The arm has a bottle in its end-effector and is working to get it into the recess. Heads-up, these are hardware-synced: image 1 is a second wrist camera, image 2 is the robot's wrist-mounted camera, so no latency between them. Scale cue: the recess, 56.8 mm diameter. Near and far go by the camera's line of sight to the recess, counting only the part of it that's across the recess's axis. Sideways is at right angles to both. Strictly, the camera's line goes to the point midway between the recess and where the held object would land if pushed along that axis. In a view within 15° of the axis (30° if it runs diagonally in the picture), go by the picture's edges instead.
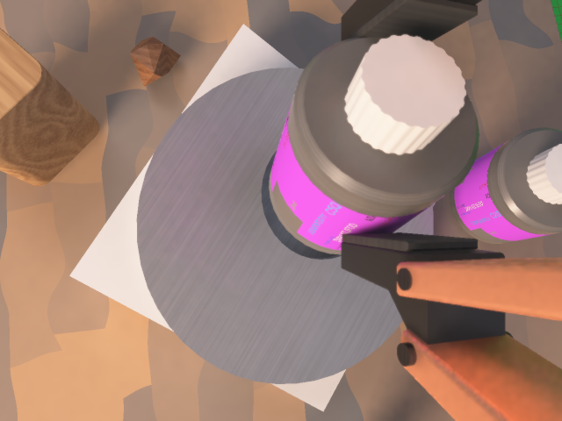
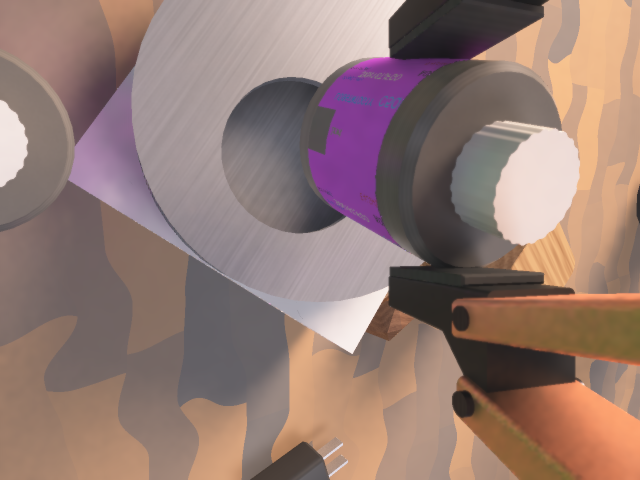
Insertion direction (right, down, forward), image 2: [-0.32, 0.00, 0.95]
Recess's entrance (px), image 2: (300, 155)
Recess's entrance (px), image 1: (324, 194)
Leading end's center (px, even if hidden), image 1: (334, 190)
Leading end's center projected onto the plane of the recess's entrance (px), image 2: (329, 156)
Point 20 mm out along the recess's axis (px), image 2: (317, 145)
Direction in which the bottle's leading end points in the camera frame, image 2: [-0.45, -0.33, 0.83]

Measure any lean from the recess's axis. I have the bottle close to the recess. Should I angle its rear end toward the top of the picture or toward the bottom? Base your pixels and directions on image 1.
Bottom

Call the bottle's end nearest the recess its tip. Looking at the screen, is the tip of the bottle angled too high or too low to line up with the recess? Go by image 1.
Too low
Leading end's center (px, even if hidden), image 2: (366, 138)

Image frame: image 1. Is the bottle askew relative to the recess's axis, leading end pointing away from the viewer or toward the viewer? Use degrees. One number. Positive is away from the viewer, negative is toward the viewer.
7.7

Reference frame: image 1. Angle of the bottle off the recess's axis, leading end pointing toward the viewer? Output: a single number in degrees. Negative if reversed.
-7.7

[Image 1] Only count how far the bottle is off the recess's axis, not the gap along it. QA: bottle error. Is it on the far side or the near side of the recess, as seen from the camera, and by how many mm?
Near side, 11.3 mm

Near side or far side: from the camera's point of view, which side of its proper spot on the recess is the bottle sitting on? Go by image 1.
Near side
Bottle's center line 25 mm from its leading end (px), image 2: (417, 153)
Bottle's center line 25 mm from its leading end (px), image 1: (356, 159)
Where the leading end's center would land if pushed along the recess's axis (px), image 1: (299, 194)
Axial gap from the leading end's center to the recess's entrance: 33.4 mm
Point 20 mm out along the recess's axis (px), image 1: (345, 192)
